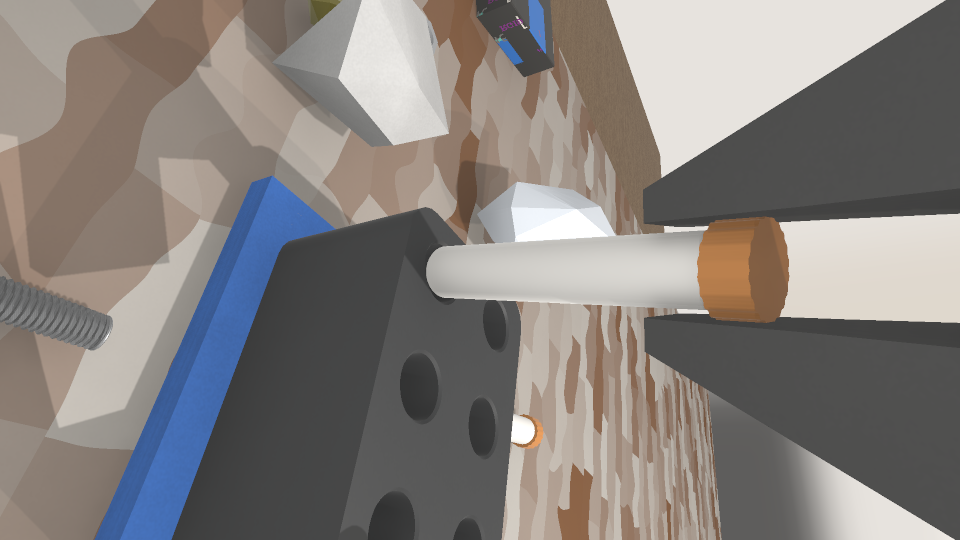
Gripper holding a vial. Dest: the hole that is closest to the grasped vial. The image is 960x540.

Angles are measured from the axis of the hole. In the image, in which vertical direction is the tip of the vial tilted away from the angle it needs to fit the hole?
Up

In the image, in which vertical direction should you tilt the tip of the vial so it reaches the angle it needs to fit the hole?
Down

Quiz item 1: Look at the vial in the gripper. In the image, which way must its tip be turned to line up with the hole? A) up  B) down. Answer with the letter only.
B

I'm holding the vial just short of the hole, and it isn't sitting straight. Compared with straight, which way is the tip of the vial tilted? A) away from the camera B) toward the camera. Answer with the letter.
A

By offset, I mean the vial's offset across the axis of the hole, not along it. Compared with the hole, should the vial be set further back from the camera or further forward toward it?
Further back
